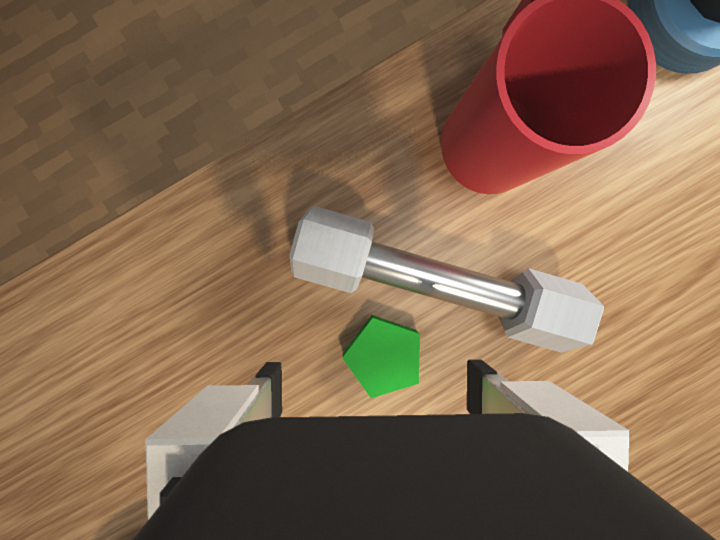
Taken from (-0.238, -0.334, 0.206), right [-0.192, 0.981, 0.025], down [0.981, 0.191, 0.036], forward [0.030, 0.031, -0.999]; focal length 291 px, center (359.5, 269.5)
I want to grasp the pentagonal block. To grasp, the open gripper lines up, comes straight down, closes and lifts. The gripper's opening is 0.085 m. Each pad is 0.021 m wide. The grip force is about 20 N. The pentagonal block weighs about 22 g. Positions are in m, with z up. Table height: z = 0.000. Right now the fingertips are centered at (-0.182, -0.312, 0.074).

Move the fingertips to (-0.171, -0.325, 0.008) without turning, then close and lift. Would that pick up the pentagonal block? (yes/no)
no

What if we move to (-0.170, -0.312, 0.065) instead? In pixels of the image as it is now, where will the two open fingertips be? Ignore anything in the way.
(282, 403) and (454, 400)

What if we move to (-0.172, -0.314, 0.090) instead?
(263, 429) and (471, 425)

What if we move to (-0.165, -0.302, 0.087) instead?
(290, 445) and (492, 441)
